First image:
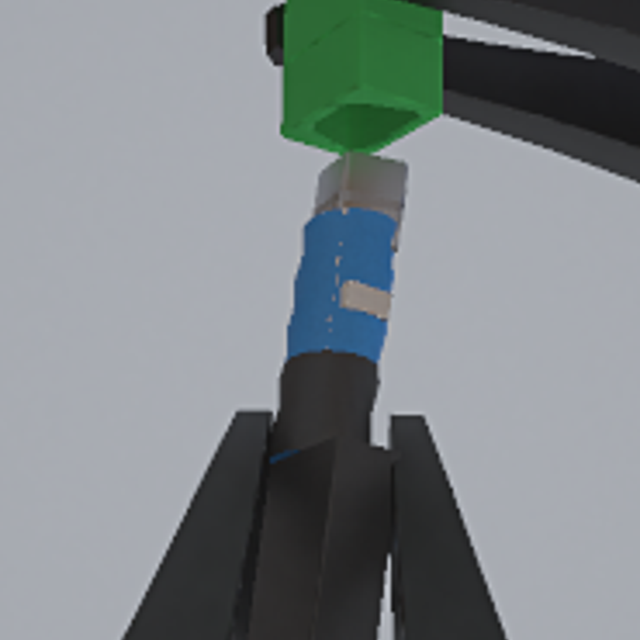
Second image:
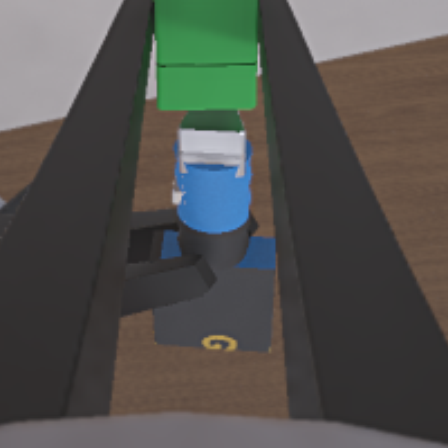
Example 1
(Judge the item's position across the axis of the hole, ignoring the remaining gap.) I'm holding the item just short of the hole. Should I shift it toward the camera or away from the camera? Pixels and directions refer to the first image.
I should shift it toward the camera.

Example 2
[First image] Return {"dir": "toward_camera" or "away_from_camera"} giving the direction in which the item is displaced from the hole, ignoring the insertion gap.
{"dir": "away_from_camera"}

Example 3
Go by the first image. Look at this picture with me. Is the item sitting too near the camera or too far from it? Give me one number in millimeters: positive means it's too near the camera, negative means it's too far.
-2 mm

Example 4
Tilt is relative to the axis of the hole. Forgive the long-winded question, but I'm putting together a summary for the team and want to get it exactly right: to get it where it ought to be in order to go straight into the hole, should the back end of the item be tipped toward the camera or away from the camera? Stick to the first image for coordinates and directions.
Away

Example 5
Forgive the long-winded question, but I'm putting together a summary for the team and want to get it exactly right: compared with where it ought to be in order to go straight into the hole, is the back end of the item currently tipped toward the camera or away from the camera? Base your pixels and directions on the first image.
Toward

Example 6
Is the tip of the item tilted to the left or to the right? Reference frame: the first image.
The tip is tilted to the right.

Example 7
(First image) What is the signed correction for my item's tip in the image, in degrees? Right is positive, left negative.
-7°

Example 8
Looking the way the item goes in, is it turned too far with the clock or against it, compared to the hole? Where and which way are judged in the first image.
Against it
